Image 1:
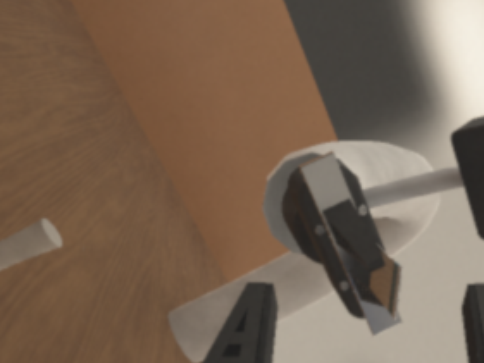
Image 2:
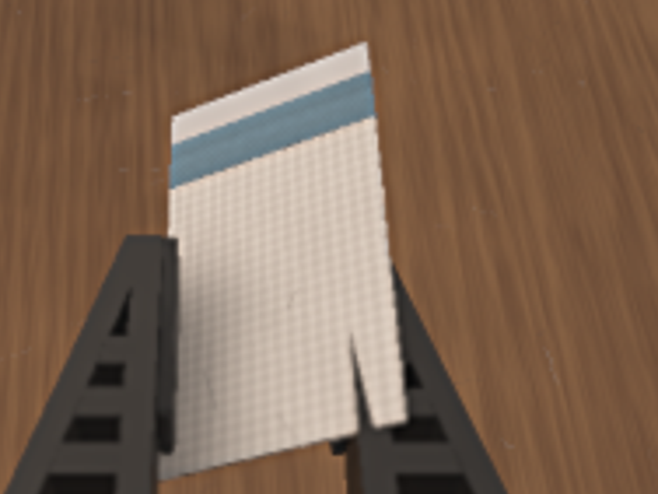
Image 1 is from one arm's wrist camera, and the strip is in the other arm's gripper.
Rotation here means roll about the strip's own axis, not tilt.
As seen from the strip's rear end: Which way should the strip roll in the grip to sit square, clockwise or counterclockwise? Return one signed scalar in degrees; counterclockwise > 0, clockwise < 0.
-28
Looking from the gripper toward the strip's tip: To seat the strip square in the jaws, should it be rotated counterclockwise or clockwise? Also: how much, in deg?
Clockwise, 28°
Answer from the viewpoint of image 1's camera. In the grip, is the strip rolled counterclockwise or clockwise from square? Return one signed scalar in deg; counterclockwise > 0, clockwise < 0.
-28
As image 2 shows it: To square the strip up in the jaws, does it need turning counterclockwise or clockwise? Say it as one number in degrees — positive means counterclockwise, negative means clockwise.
-28
